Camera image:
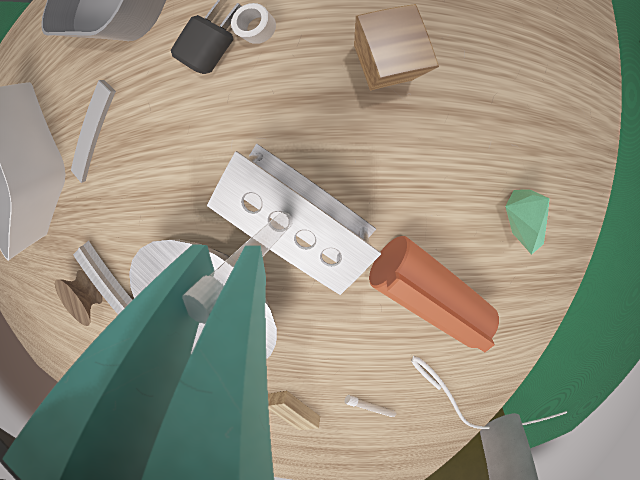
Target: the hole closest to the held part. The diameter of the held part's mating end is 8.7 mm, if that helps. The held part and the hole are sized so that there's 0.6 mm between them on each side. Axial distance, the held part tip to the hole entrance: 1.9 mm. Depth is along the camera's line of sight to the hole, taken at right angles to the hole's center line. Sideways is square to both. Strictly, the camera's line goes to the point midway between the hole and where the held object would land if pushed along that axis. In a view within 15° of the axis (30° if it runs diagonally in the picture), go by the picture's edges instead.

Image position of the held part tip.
(285, 219)
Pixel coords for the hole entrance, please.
(278, 221)
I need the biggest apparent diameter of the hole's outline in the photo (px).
20
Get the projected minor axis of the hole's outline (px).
18
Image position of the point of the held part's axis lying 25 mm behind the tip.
(261, 243)
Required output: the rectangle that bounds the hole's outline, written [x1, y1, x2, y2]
[269, 212, 288, 230]
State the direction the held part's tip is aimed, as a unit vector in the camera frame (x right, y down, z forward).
[0.29, -0.42, 0.86]
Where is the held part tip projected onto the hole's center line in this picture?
(277, 223)
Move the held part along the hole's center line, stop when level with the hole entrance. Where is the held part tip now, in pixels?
(286, 218)
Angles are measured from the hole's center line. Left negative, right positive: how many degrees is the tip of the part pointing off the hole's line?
9°
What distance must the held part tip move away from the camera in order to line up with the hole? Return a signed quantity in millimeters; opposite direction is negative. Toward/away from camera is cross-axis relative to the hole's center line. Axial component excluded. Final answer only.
3.7
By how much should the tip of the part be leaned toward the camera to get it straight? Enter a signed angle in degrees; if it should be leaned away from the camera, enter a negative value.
-6°
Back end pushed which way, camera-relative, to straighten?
Toward the camera.
